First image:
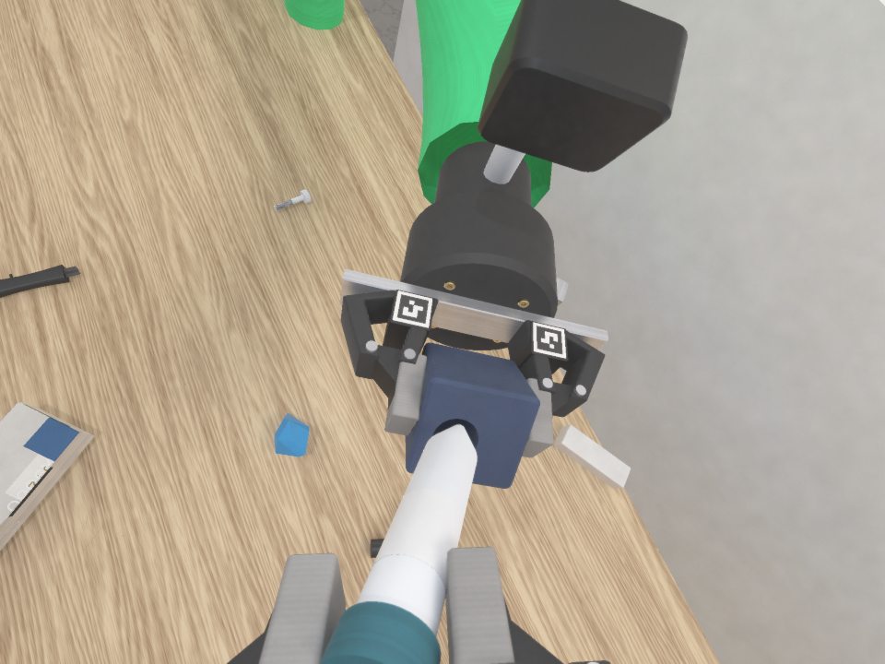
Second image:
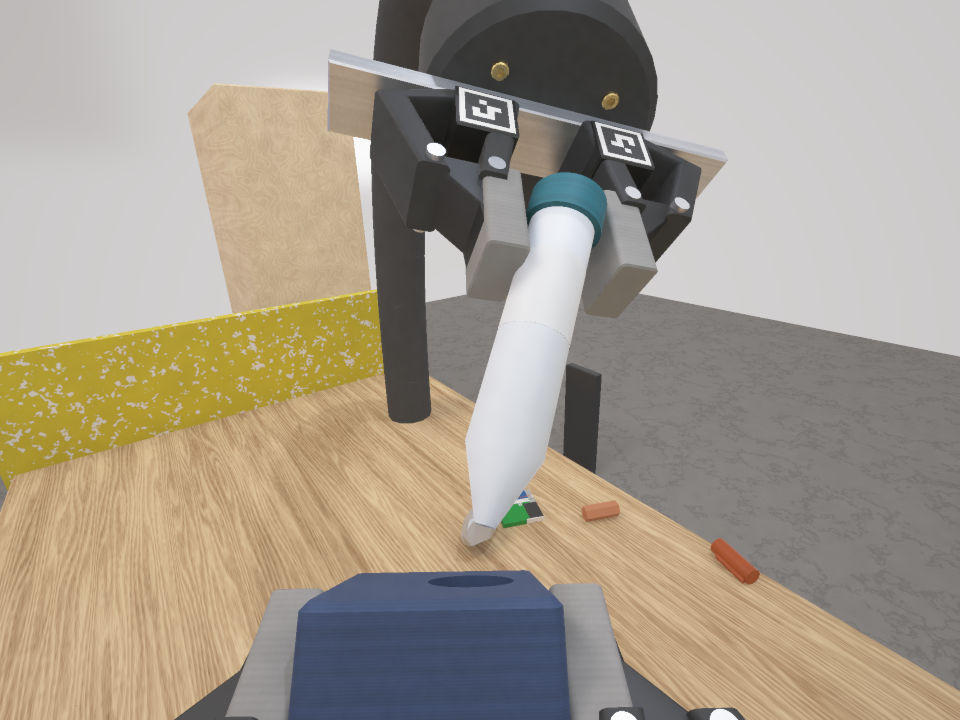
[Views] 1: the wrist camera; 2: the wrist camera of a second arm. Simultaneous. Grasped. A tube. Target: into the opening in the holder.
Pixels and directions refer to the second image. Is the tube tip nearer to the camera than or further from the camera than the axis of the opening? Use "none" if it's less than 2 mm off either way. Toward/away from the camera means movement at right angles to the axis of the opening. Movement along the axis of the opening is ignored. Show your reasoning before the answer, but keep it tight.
The second image: tip at [484, 525], opening at [470, 580]
The first image: tip at [459, 429], opening at [455, 439]
Let g be the gap along the axis, d the offset away from the second image's camera, and s the offset to the right in the second image
s ≈ 2.9 mm
In the second image it looks 9.4 mm out along the axis: 0.99 g + 0.12 d = 9.4
In the first image it looks -2.9 mm out along the axis: 0.54 g + 0.75 d - 0.38 s = -2.9
Solving: g = 10.7 mm, d = -10.1 mm
Final answer: nearer
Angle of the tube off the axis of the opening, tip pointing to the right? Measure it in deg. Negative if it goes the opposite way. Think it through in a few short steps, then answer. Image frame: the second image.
Tip at [484, 525]
50 mm back along its center line: [541, 308]
If it were straight, that would be at [480, 290]
The difference has a component of 61.5 px to the right
At about 4.34 px/mm, that's 61.5 / 4.34 = 14.2 mm
Its rear end leans asin(14.2 / 50) = 16° that way, so its tip points to the left
Final answer: -16
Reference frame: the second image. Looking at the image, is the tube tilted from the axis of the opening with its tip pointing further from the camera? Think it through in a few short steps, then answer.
If it were straight, the tube would be seen about 89° from end-on
It's seen about 95° from end-on
Its rear end leans 95 - 89 = 6° further from the camera, so its tip points nearer to the camera
Final answer: no
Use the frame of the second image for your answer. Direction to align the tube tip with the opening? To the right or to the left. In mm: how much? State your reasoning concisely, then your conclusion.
Tip at [484, 525], opening at [470, 580]
Gap along the axis ≈ 10.8 mm
Pushed straight in, it lands at [485, 588]
Its miss has a component of 14.9 px to the right
Scale that way ≈ 5.14 px/mm
Offset = 14.9 / 5.14 = 2.9 mm
Final answer: 2.9 mm left
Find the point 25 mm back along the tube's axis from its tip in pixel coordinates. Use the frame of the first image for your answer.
[443, 475]
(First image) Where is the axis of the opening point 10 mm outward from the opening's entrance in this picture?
[458, 455]
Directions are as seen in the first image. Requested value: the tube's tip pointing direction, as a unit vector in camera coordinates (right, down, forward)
[0.21, -0.31, 0.93]
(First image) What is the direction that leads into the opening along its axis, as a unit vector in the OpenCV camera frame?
[-0.09, -0.30, 0.95]
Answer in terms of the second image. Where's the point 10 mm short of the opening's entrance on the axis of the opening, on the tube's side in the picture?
[470, 528]
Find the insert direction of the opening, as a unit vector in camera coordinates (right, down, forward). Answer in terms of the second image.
[0.01, 0.95, -0.32]
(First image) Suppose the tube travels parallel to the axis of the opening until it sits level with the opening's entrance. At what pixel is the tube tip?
[455, 414]
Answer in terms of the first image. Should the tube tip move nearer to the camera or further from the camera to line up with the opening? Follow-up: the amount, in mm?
10.4 mm further
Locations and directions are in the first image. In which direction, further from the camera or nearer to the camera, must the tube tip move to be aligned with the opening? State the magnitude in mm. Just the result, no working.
10.4 mm further
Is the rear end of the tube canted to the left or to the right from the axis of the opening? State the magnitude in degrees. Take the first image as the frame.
17° left
